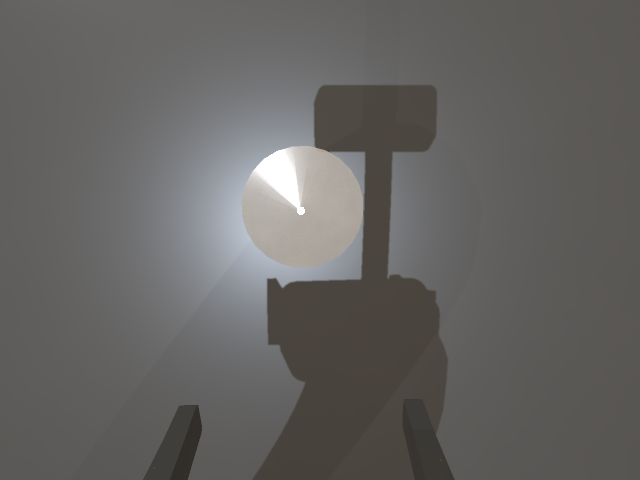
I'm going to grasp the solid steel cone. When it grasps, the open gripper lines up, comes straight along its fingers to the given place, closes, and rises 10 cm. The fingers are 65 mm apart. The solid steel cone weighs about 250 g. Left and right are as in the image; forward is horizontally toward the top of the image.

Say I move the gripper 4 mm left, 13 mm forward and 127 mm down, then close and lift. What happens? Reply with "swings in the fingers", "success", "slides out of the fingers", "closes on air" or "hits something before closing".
closes on air

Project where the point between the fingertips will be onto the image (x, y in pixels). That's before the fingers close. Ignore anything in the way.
(304, 280)
